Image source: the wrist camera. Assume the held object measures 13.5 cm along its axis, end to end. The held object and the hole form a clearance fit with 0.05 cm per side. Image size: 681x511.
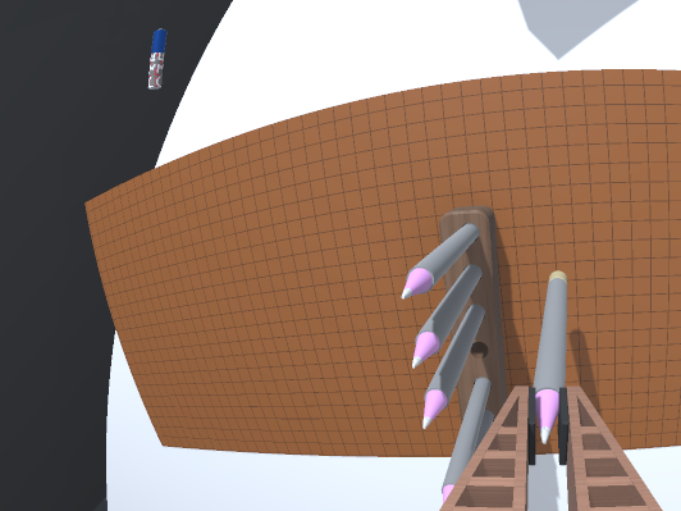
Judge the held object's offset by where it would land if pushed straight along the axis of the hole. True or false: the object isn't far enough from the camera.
True

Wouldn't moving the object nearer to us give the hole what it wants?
No

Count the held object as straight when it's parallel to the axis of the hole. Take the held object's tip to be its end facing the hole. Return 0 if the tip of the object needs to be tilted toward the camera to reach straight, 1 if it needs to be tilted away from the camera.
1

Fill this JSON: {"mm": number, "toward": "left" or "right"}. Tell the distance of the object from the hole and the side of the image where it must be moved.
{"mm": 33.1, "toward": "left"}

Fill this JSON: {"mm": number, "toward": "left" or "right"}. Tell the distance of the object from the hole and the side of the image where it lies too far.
{"mm": 33.1, "toward": "right"}

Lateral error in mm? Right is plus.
33.1 mm

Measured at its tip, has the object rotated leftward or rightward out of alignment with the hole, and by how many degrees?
Rightward, 2°

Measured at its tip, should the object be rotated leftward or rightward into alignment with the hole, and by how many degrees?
Leftward, 2°

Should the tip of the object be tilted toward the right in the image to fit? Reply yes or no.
no
